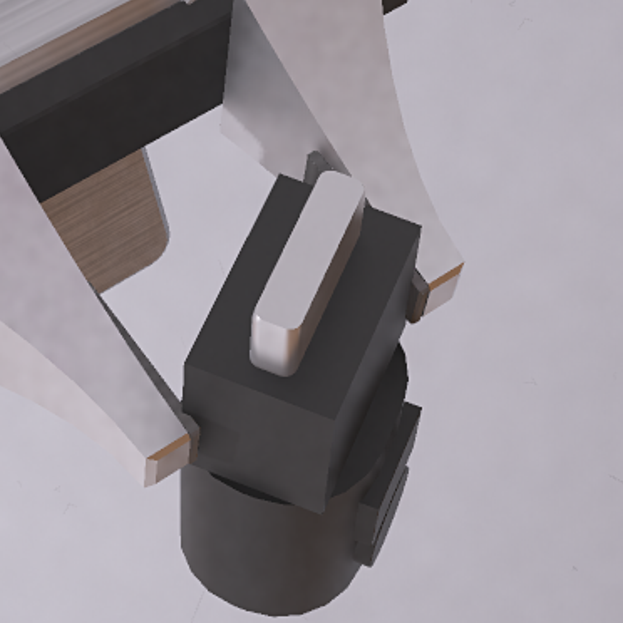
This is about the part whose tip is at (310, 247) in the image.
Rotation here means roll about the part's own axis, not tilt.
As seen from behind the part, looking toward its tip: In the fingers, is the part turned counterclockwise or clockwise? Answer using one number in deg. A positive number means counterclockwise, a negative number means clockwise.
-32
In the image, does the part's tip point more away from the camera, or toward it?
Toward
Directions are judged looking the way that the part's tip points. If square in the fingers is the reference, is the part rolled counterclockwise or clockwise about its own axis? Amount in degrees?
Clockwise, 32°
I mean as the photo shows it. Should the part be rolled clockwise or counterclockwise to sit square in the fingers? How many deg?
Clockwise, 32°
